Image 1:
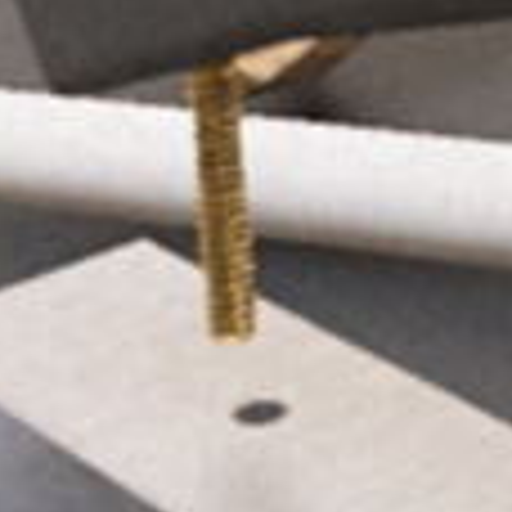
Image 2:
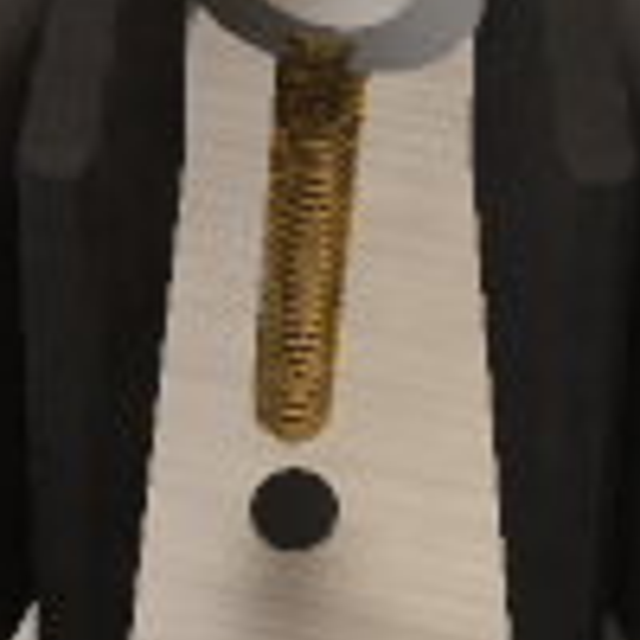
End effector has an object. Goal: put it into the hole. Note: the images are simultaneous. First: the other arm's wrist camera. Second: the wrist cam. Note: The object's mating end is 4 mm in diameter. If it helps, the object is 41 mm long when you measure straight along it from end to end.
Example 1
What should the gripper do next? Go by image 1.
Shift the object 1 mm right and 1 mm towards the camera. Then push it straight in.
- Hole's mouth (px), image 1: [259, 412]
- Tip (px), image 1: [232, 335]
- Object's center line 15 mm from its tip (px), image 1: [218, 146]
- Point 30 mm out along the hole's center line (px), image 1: [218, 36]
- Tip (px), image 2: [291, 410]
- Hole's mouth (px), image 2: [294, 509]
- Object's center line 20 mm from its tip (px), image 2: [313, 166]
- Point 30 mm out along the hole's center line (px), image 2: [294, 150]
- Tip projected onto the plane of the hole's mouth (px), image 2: [291, 474]
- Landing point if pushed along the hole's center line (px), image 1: [240, 407]
